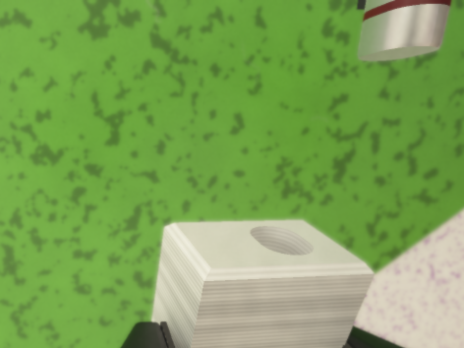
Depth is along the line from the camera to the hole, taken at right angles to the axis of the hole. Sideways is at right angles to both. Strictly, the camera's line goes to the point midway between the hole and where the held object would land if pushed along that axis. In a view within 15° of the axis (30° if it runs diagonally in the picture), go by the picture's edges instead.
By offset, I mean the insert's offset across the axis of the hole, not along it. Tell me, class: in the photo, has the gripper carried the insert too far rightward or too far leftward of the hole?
It has carried it too far rightward.

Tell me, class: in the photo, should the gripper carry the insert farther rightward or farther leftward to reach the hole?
It should carry it farther leftward.

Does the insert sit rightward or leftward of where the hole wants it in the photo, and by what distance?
Rightward, 7 mm

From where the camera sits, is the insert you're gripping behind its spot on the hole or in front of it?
Behind

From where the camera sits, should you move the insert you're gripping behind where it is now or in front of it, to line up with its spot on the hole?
In front

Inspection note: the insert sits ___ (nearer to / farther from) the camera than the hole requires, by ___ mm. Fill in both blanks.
Farther from, 6 mm

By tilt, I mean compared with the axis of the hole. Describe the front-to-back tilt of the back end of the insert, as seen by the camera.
Leaning away from the camera

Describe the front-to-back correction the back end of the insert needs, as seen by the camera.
Leaning toward the camera

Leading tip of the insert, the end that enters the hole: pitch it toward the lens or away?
Away

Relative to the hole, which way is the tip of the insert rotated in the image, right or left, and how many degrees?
Right, 8.1 degrees

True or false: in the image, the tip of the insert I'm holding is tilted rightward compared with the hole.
True

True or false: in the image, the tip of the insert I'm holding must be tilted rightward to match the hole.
False
